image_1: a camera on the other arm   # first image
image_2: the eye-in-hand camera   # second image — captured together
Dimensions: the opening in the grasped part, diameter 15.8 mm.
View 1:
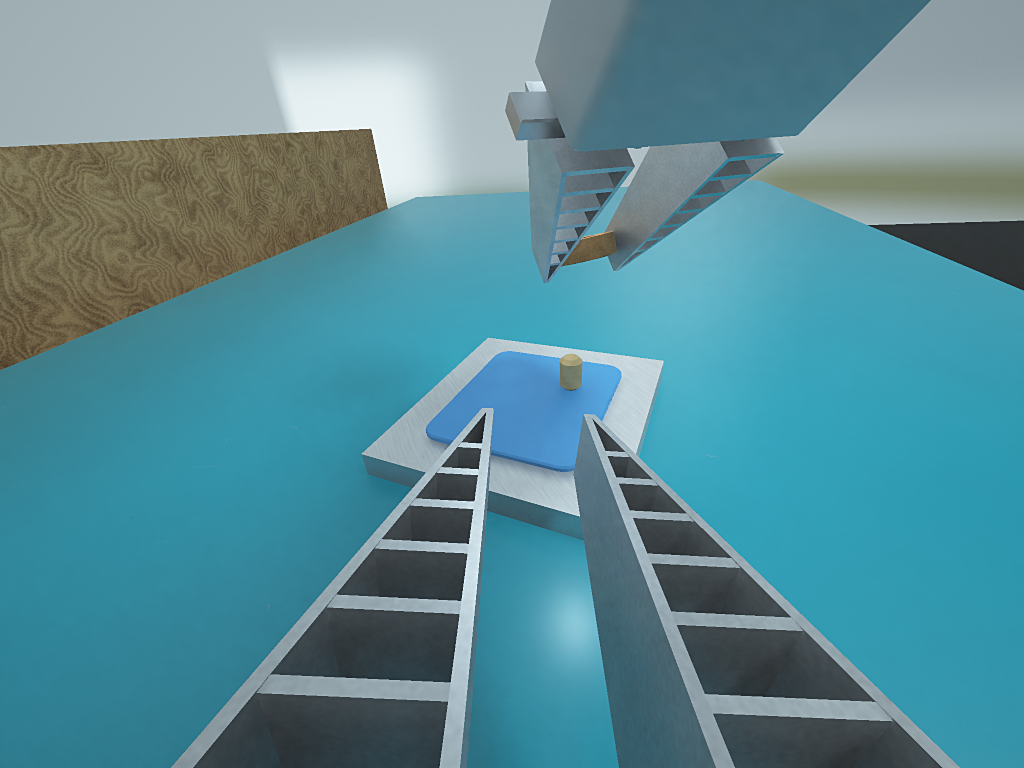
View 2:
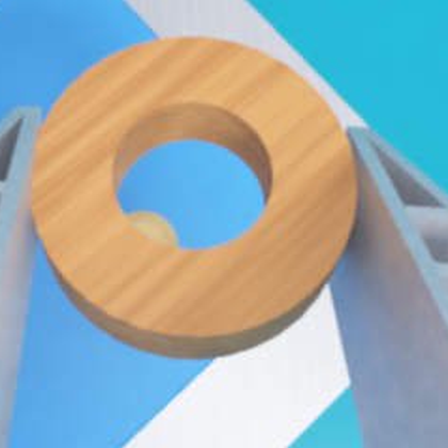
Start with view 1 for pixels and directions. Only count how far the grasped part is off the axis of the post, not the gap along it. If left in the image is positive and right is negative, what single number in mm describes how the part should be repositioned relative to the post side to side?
+3.5 mm
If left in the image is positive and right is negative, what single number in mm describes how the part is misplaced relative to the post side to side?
-3.5 mm
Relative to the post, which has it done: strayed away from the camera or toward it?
away
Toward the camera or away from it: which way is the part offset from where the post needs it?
Away
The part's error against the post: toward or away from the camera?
Away
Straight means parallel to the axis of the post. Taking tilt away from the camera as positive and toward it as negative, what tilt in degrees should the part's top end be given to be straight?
-11°
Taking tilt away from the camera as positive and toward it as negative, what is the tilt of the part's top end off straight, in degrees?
+11°
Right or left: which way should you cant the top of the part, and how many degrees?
Right, 10 degrees
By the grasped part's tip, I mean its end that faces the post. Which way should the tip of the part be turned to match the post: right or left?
Left
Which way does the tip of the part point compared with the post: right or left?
Right
